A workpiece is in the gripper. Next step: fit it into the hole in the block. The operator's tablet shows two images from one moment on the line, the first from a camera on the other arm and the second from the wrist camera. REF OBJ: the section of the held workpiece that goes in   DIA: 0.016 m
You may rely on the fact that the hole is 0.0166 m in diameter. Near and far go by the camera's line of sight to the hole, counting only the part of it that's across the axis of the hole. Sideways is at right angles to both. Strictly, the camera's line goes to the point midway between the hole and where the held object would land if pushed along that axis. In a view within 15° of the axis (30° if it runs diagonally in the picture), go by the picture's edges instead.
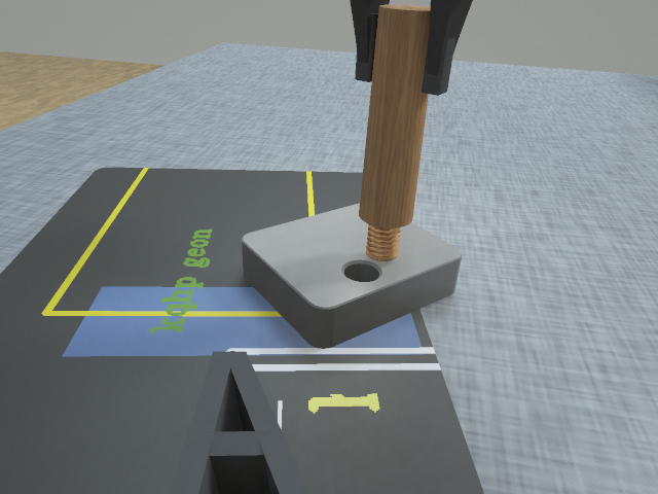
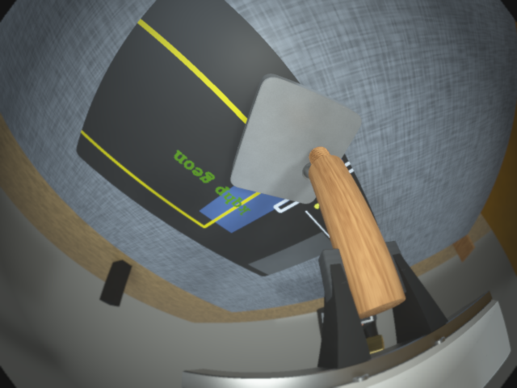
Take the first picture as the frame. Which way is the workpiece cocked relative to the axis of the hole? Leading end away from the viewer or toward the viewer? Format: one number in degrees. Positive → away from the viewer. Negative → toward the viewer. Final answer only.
0
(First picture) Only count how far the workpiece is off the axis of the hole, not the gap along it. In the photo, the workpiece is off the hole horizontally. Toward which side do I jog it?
The left side
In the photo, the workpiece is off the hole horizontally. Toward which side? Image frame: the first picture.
The right side
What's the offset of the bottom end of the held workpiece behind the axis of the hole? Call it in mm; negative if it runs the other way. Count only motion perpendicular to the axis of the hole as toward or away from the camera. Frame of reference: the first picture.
+14
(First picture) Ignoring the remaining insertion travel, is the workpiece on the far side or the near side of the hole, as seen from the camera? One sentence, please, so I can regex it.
It is on the far side.
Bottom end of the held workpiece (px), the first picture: (381, 253)
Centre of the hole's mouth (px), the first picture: (361, 270)
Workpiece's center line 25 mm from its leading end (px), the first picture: (386, 207)
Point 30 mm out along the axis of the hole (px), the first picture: (367, 212)
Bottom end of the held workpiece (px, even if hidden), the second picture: (318, 155)
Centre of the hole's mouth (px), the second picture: (313, 171)
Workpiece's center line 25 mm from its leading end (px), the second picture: (328, 175)
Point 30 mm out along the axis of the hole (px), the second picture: (323, 197)
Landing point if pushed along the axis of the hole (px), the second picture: (318, 154)
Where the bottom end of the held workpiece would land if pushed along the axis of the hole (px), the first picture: (381, 257)
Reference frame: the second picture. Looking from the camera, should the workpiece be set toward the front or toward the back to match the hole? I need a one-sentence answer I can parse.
It should be set toward the back.
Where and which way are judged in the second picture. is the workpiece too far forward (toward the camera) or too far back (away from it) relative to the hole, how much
too far forward, 13 mm
